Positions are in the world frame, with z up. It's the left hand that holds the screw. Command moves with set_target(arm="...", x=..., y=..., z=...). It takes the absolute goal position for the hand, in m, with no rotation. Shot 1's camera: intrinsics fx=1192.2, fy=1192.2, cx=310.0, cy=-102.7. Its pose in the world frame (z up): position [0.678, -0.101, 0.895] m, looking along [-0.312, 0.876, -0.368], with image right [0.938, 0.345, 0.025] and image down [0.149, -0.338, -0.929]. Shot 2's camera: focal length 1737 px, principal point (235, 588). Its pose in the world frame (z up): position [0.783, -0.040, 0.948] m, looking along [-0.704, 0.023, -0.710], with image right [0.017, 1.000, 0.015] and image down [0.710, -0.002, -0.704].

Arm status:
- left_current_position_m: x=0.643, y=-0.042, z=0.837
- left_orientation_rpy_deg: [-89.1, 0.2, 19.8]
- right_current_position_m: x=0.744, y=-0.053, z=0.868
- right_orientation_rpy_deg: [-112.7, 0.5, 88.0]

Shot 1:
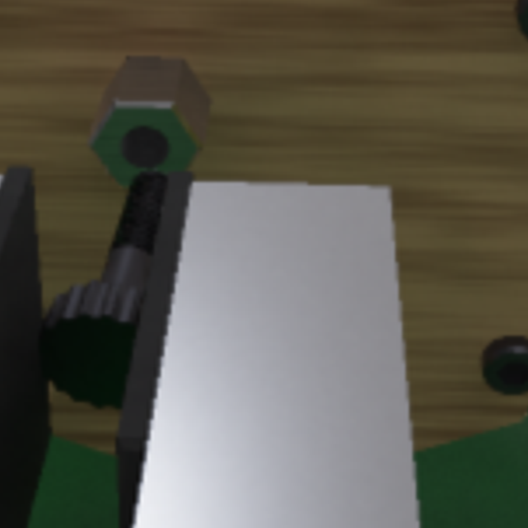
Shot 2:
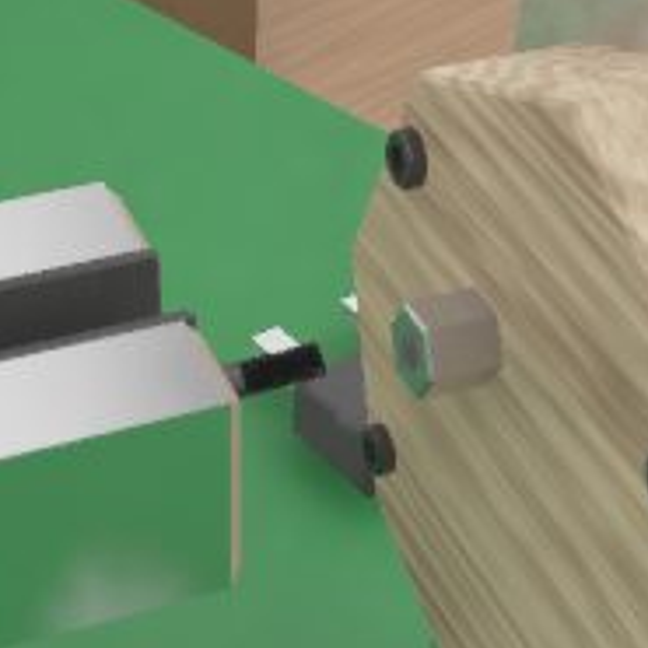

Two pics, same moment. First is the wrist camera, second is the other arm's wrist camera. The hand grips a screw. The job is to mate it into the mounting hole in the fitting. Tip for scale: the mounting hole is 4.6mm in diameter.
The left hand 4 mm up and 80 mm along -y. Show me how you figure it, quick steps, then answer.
Now at x=0.643, y=-0.042, z=0.837
Move by x=0.000, y=-0.080, z=0.004
x: 0.643 + 0.000 = 0.643
y: -0.042 - 0.080 = -0.122
z: 0.837 + 0.004 = 0.841
Final answer: set_target(arm="left", x=0.643, y=-0.122, z=0.841)

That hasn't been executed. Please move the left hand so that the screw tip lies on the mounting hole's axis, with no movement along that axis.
set_target(arm="left", x=0.641, y=-0.043, z=0.833)
